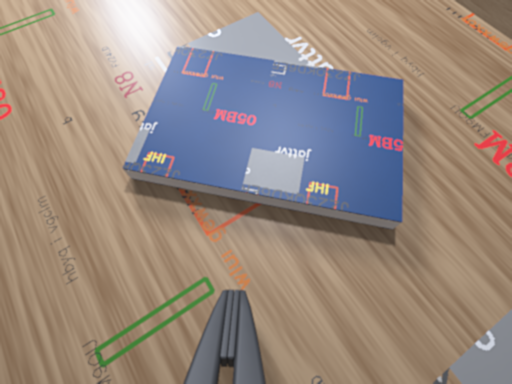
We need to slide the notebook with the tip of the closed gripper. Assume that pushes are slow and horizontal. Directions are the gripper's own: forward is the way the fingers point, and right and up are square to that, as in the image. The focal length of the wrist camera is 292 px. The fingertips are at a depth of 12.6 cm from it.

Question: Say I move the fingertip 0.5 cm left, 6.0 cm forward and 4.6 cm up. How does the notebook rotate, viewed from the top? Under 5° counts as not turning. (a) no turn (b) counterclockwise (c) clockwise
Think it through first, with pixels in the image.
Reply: The push goes from [234, 293] to [232, 144].
In the image, it goes mostly up.
The center of mass is at [272, 127].
The push's line passes left of the center of mass.
Pushing up, left of the center of mass, turns it clockwise.
Answer: c
